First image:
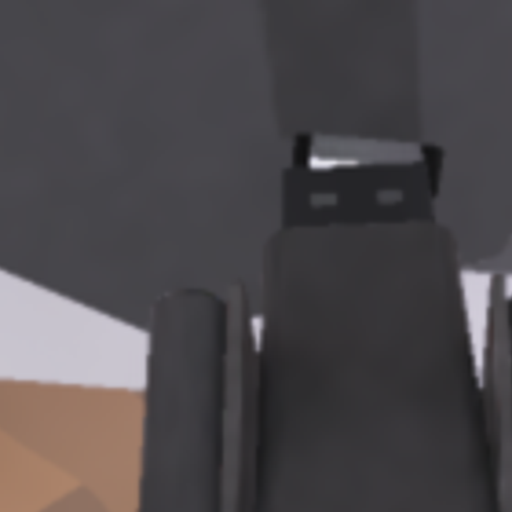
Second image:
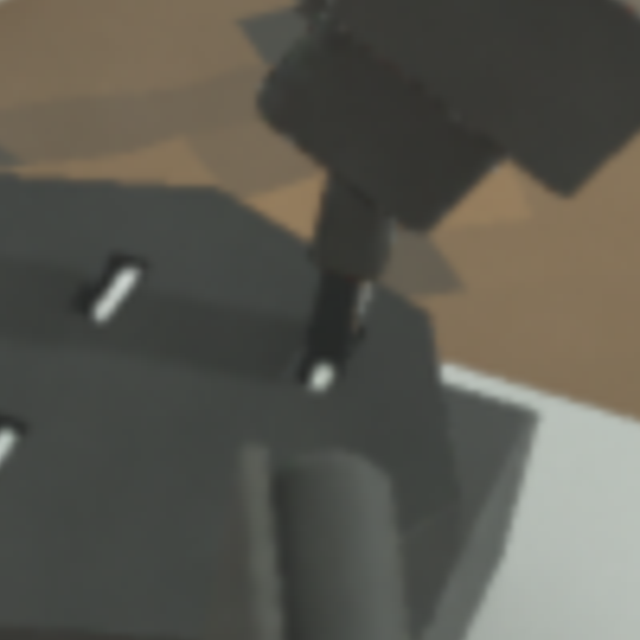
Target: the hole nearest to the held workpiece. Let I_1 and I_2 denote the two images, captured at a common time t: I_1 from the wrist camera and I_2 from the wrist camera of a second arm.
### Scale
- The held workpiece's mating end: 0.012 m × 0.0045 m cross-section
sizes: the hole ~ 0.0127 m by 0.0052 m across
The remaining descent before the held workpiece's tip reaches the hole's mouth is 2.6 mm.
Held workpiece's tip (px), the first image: (355, 186)
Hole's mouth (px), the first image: (366, 166)
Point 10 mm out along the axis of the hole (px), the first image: (366, 224)
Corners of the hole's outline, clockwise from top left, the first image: (294, 132), (444, 146), (437, 200), (290, 186)
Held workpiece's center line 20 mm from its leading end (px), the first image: (364, 325)
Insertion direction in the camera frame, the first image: [-0.02, -0.55, 0.83]
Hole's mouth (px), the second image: (326, 351)
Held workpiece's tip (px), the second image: (332, 338)
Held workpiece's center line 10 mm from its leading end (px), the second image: (351, 258)
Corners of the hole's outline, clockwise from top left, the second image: (322, 313), (368, 327), (329, 391), (282, 376)
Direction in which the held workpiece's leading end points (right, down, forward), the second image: [-0.09, 0.77, 0.64]
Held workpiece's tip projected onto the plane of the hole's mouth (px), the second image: (328, 357)
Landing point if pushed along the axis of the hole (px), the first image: (355, 172)

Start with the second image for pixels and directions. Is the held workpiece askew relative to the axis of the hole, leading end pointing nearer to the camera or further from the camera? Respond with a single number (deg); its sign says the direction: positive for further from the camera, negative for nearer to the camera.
-2

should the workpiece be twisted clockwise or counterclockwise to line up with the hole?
clockwise

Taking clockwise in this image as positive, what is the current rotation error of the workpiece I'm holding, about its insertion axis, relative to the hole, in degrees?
-8°

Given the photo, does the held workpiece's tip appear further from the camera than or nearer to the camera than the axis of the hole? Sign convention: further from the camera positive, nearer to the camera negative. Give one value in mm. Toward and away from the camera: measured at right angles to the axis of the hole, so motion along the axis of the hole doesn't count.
-1

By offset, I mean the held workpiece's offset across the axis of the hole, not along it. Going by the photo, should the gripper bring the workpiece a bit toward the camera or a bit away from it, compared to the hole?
A bit away from the camera, 1 mm.

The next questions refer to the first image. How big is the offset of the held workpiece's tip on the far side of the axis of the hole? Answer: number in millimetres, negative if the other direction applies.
+1

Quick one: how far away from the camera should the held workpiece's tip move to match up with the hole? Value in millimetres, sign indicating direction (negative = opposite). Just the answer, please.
-1
